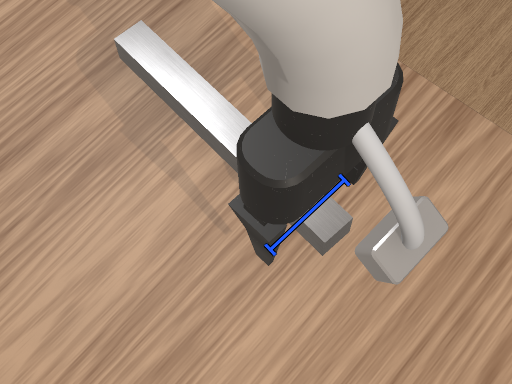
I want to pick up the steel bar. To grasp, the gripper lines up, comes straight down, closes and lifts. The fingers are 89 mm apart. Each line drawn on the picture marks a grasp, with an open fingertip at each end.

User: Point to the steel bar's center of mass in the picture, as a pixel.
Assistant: (226, 131)

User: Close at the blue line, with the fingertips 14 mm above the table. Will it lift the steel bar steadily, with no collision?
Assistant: No
